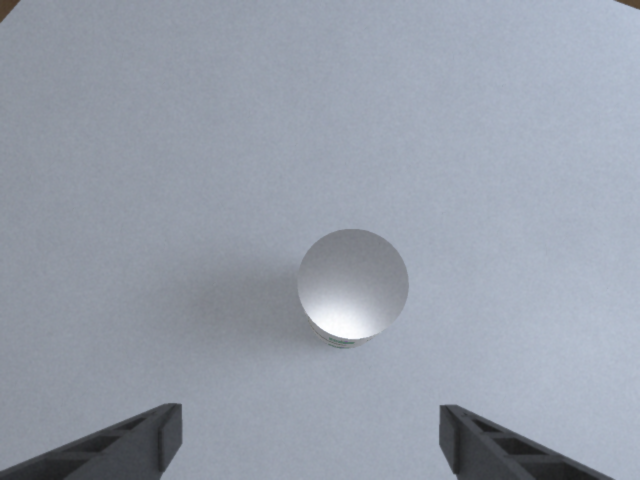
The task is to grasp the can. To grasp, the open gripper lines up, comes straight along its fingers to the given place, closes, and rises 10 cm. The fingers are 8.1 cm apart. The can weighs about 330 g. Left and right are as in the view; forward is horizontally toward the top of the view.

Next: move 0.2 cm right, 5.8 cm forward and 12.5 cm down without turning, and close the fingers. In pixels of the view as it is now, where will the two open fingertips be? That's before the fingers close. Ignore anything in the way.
(256, 300) and (385, 301)

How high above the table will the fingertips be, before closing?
10.4 cm

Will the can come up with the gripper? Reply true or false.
false
